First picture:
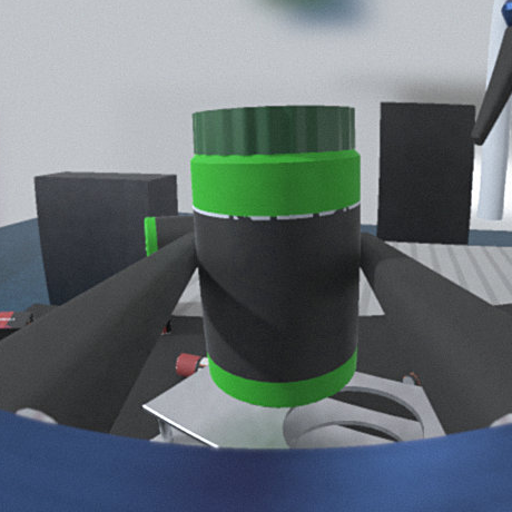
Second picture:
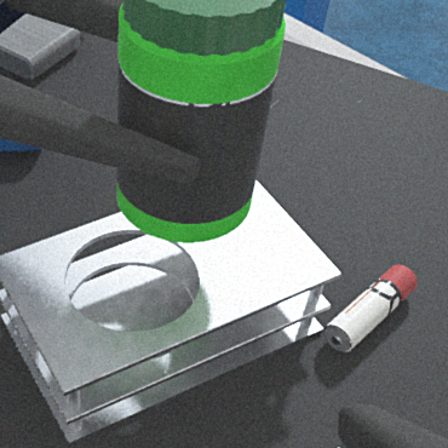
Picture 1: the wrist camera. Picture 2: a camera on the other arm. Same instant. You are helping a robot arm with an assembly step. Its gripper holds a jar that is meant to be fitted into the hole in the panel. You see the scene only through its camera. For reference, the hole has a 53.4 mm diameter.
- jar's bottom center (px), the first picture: (282,366)
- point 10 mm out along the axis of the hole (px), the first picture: (356,406)
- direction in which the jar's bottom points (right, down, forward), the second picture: [-0.03, 0.63, 0.78]
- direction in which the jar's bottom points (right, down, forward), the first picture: [0.03, 0.99, 0.15]
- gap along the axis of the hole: 24.2 mm
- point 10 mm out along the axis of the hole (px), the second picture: (132,260)
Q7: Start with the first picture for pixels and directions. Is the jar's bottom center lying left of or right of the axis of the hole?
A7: left
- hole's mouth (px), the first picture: (353,426)
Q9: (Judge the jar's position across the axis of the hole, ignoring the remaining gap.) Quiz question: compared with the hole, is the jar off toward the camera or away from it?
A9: Away from it
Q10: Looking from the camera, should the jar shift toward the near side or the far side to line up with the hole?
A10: Near side
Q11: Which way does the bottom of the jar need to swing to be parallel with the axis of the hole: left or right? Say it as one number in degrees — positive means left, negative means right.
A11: 2
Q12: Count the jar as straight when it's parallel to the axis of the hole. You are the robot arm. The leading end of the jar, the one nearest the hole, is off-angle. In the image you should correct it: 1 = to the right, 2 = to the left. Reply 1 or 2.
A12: 2
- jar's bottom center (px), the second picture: (183,199)
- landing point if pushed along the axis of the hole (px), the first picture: (282,417)
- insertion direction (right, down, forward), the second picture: [-0.01, 0.61, 0.79]
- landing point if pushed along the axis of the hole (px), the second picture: (179,242)
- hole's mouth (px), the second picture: (132,277)
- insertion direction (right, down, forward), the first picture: [0.00, 0.99, 0.15]
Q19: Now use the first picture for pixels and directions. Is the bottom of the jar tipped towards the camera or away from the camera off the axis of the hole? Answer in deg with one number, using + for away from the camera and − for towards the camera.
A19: 0
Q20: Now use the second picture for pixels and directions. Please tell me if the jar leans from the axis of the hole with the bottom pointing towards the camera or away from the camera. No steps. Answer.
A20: towards
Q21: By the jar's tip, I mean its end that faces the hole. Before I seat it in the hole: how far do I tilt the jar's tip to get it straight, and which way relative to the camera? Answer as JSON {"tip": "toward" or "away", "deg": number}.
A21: {"tip": "away", "deg": 2}
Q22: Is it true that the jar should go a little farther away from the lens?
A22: No
